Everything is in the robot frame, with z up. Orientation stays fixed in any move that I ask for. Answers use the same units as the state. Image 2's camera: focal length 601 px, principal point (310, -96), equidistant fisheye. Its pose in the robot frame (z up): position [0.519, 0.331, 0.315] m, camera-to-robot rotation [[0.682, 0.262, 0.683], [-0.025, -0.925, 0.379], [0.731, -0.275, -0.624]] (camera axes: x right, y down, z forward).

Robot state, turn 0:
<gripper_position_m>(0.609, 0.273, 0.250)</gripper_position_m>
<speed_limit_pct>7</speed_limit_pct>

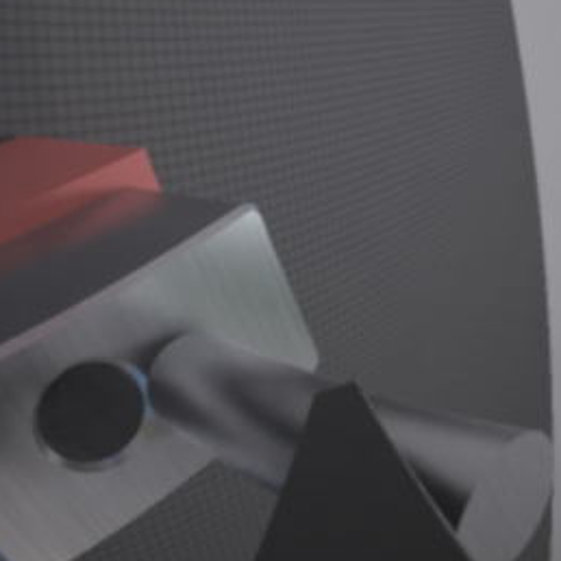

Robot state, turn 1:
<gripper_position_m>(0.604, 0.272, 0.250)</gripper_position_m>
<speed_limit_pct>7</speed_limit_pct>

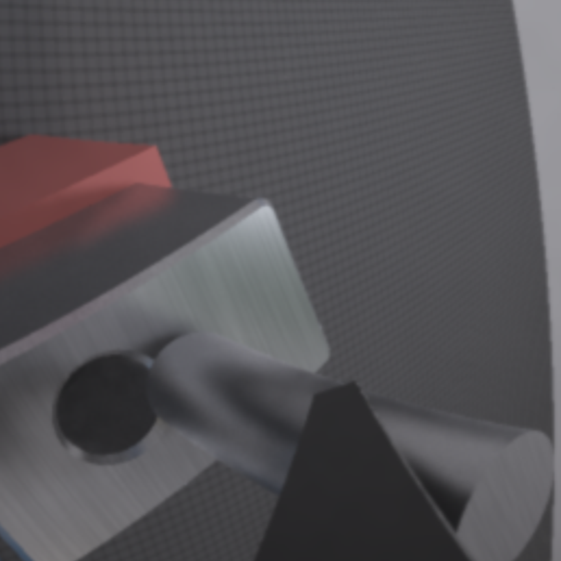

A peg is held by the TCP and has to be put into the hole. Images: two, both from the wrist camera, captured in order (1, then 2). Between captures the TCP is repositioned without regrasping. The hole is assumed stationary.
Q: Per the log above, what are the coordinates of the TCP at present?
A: (0.604, 0.272, 0.250)

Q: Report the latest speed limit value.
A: 7%

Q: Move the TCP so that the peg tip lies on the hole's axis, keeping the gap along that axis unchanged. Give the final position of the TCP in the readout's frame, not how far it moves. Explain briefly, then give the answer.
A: Now at (0.604, 0.272, 0.250)
Move by (-0.021, -0.005, 0.000)
x: 0.604 - 0.021 = 0.583
y: 0.272 - 0.005 = 0.267
z: 0.250 + 0.000 = 0.250
=> (0.583, 0.267, 0.250)
